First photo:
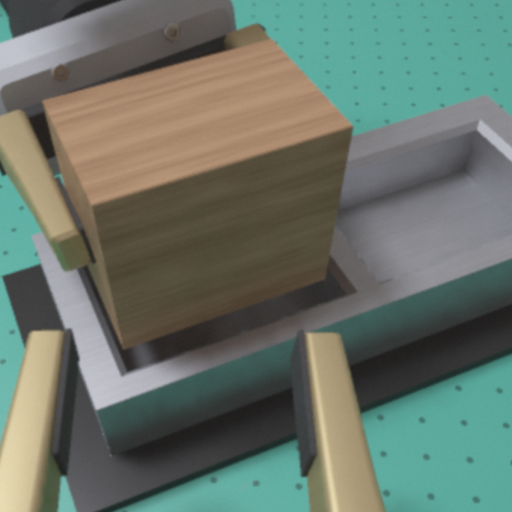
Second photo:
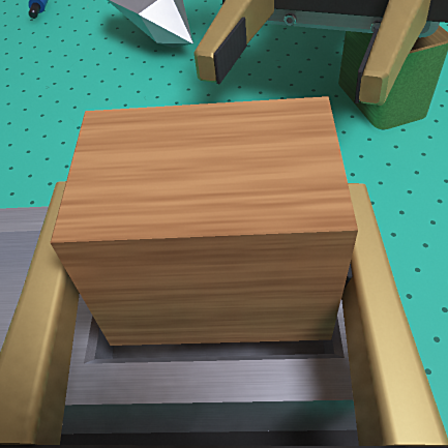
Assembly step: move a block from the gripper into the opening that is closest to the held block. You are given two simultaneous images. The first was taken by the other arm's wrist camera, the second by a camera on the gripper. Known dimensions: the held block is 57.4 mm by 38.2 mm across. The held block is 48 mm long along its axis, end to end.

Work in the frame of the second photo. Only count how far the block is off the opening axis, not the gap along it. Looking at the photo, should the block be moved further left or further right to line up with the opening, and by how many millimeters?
Further left, 2 mm

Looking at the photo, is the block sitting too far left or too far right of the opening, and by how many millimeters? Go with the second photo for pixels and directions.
Too far right, 2 mm

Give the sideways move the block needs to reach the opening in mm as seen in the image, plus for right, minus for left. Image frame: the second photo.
-2 mm

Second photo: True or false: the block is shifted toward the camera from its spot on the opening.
True
